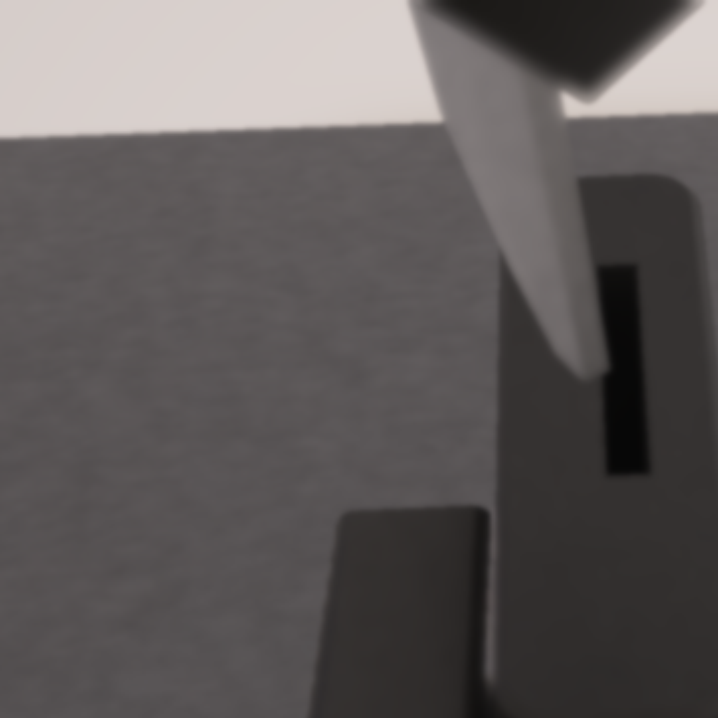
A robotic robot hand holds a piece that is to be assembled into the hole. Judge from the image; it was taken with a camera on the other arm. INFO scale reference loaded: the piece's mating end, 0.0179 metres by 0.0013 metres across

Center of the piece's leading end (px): [539, 308]
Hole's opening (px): [622, 363]
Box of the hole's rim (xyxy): [596, 263, 651, 476]
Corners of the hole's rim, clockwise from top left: [596, 265], [637, 263], [651, 474], [605, 476]
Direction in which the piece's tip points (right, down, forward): [0.05, 0.36, 0.93]
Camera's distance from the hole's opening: 10.9 cm
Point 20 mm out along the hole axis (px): [612, 99]
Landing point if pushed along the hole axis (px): [550, 442]
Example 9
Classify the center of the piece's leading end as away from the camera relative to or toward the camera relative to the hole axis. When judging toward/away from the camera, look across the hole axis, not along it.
Toward
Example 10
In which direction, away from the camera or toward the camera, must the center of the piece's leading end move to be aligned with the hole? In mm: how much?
Away, 6.5 mm
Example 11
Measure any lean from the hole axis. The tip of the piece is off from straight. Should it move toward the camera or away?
toward
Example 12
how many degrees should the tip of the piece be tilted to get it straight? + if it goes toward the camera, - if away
+20°
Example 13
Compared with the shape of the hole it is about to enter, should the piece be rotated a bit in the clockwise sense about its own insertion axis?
Yes
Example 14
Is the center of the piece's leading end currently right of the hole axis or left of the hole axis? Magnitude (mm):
Left, 4.8 mm
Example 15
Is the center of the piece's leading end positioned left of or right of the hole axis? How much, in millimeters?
Left, 4.8 mm
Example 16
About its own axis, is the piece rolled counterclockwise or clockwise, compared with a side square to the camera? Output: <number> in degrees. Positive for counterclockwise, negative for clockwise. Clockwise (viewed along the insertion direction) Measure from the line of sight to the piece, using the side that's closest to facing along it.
13
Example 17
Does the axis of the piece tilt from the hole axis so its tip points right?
Yes
